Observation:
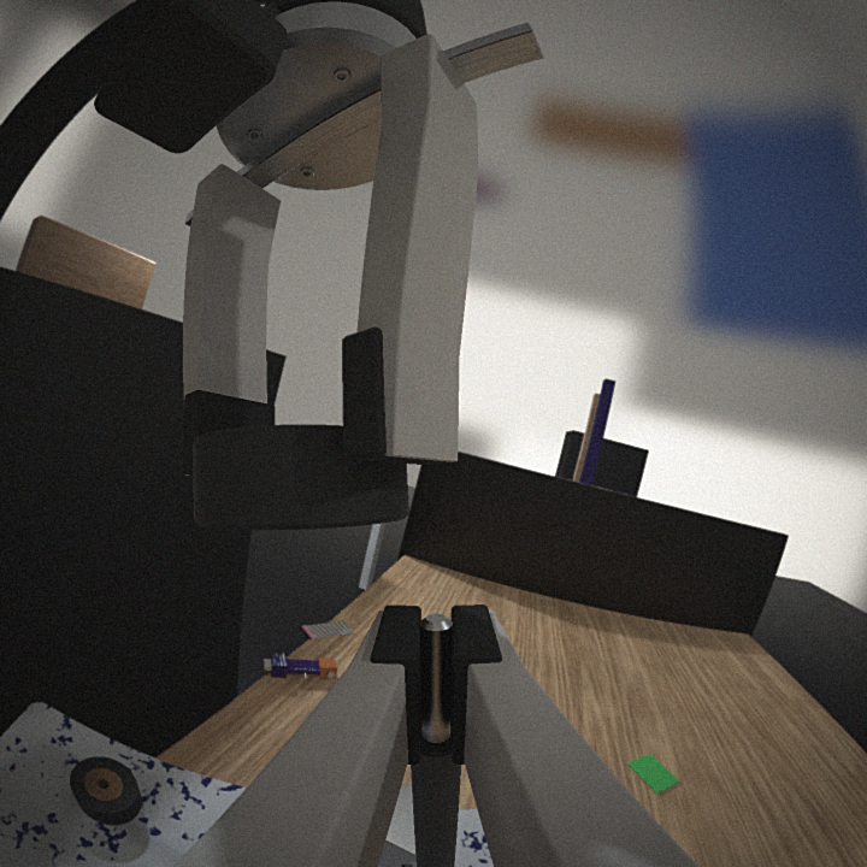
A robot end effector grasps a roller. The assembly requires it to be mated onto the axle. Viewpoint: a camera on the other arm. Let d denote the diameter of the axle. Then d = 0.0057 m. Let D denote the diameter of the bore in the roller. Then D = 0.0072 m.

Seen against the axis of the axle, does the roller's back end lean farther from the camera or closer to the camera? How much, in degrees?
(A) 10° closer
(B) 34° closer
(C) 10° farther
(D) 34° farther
C
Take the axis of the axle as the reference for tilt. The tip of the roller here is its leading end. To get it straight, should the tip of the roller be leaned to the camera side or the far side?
Lean it 10° to the far side.
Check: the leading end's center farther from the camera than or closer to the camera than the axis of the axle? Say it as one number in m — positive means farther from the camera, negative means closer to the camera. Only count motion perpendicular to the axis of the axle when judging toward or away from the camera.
+0.0178
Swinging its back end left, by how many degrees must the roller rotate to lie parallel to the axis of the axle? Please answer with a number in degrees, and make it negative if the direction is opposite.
-1
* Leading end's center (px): (302, 521)
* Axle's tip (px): (436, 618)
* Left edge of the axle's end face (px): (426, 618)
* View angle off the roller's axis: 87°
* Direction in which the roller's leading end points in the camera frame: [0.06, 0.99, -0.15]
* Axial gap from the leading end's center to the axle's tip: 0.0141 m
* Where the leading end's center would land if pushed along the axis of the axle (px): (307, 584)
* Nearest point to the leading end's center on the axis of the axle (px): (436, 542)
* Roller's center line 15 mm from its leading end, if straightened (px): (299, 448)
